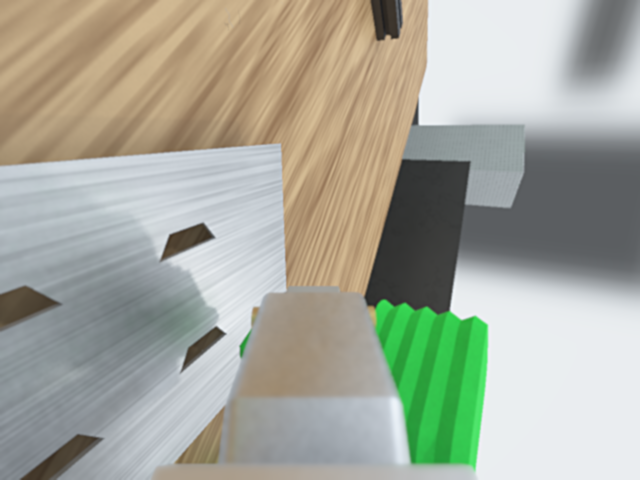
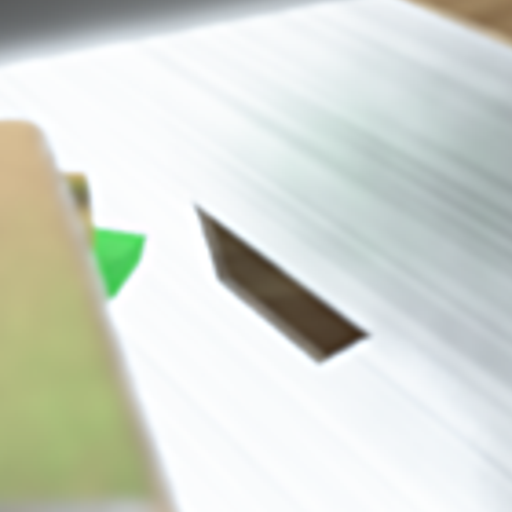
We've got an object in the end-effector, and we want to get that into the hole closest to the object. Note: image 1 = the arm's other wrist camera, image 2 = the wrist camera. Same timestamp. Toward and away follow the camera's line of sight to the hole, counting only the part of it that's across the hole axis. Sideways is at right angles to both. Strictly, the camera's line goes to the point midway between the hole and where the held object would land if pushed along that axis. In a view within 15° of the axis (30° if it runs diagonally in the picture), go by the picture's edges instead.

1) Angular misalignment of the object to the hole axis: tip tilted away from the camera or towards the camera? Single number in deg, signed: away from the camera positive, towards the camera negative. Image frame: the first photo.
+10
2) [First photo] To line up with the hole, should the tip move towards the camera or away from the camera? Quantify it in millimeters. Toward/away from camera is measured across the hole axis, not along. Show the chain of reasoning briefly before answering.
The first photo: tip at (247, 338), hole at (204, 344)
The second photo: tip at (111, 241), hole at (268, 291)
Let g be the gap along the axis, d the offset away from the first photo's camera, and s the offset downward in the first photo
s ≈ -6.2 mm
In the first photo it looks 13.4 mm out along the axis: 0.8 g + 0.6 d + 0.02 s = 13.4
In the second photo it looks -8.9 mm across the axis (down is positive): -1.0 d - 0.01 s = -8.9
Solving: g = 10.2 mm, d = 9.0 mm
Final answer: towards, 9.0 mm
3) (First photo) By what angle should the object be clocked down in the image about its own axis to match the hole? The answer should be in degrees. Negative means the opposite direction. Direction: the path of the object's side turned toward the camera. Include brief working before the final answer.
Across its tip, its midline runs from (238, 352) to (256, 325)
Matched to the hole, that would run from (236, 347) to (258, 330)
So it's rolled about 24° down in the image
Final answer: -24
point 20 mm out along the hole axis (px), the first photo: (252, 360)
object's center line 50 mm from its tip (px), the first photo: (379, 379)
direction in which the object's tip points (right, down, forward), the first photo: [-0.84, -0.07, 0.54]
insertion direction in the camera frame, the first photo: [-0.91, -0.14, 0.40]
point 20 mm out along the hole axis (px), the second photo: (90, 352)
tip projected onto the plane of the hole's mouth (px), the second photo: (194, 216)
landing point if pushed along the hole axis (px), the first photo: (225, 331)
